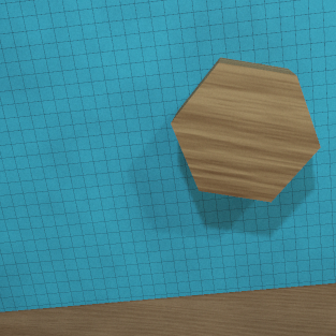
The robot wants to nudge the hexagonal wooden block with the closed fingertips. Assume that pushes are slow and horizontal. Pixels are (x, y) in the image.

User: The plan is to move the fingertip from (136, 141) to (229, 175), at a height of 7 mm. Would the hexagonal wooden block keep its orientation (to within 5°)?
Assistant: No.
